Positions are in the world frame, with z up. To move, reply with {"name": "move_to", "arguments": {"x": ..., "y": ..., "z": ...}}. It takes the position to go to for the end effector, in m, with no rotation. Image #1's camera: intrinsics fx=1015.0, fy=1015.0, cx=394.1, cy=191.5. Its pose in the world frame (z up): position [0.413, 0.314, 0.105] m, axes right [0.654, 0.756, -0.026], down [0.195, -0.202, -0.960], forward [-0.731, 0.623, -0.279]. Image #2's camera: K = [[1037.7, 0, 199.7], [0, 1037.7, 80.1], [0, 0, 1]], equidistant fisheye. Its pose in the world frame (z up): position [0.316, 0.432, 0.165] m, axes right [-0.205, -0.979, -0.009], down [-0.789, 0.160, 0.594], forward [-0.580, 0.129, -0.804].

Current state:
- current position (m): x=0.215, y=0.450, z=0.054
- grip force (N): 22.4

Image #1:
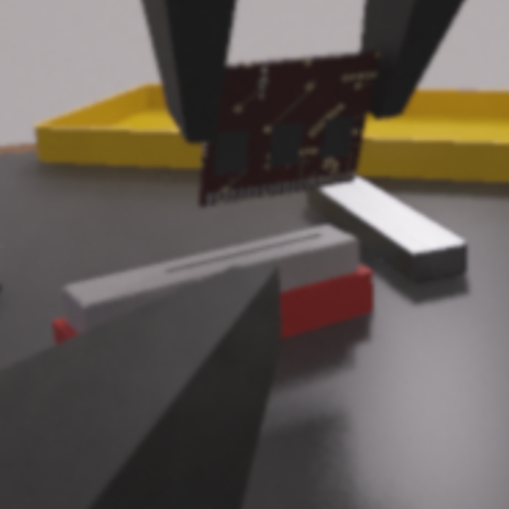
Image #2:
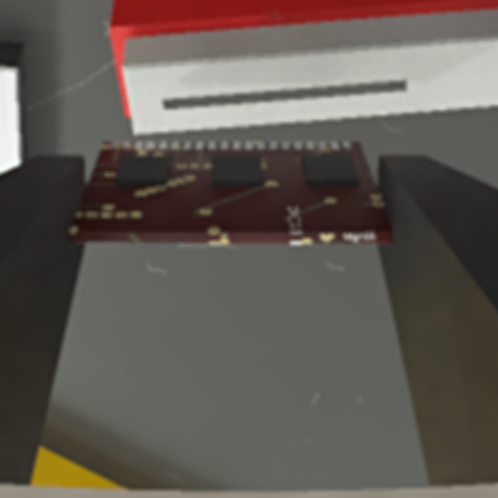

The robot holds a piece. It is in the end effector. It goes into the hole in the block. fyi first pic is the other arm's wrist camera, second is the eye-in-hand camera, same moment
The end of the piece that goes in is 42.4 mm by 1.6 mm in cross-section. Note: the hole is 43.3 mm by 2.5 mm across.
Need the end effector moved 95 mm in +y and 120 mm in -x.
{"name": "move_to", "arguments": {"x": 0.095, "y": 0.545, "z": 0.054}}
